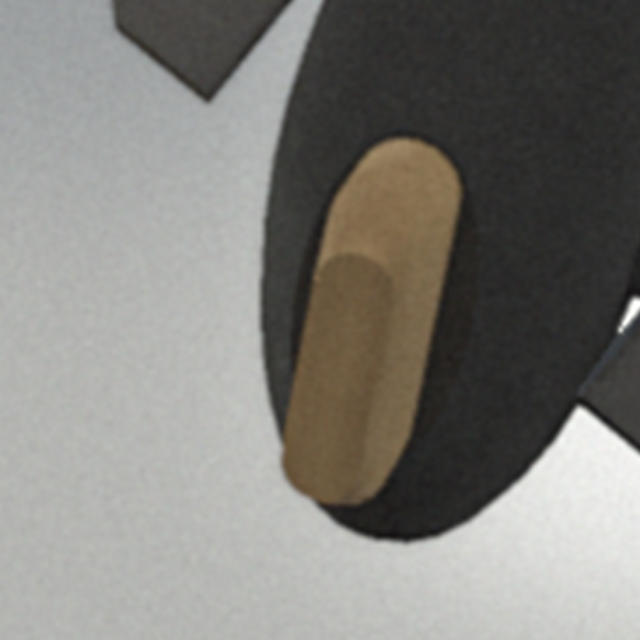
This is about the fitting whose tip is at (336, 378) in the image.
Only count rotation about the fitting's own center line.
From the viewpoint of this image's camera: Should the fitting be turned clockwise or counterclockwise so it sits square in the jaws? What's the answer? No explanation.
clockwise
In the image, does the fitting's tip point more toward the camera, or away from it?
toward
